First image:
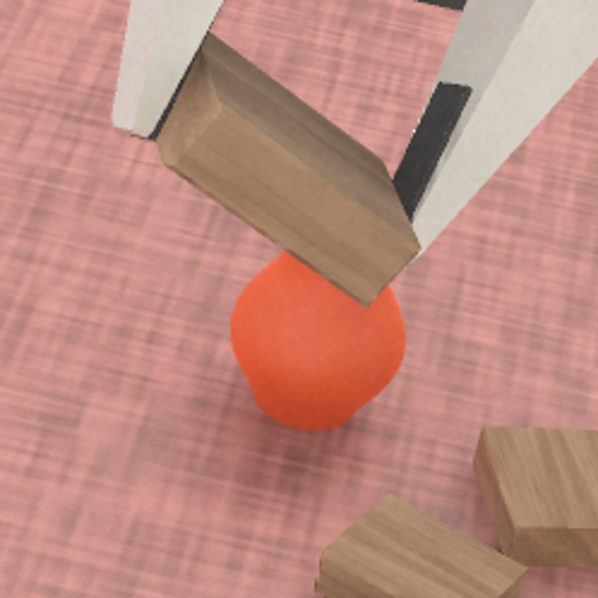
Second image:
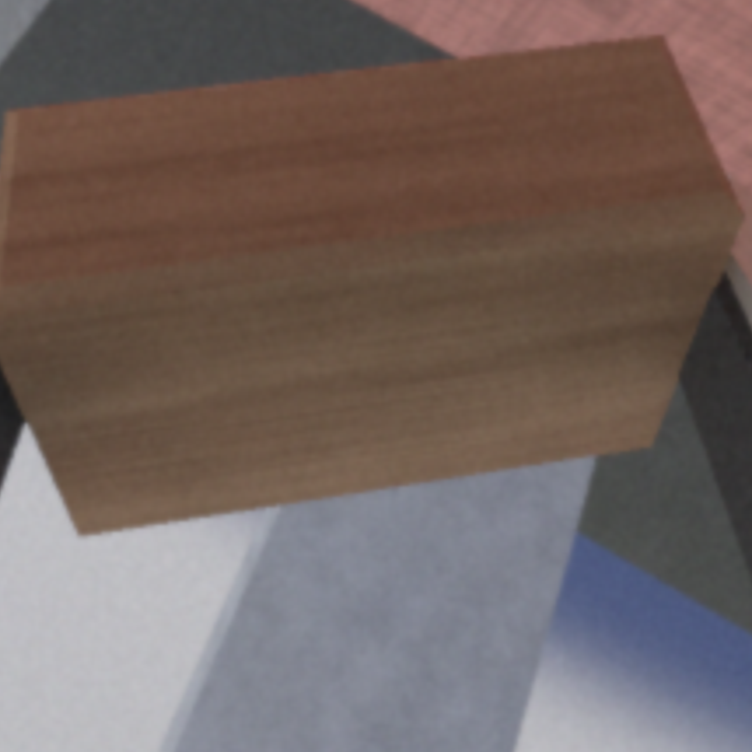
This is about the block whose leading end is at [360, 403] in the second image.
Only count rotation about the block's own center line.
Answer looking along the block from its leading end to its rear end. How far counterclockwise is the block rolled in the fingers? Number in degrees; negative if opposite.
-8
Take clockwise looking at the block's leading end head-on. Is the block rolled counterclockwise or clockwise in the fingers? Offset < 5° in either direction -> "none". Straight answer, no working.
Clockwise
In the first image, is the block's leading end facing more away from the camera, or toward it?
Toward
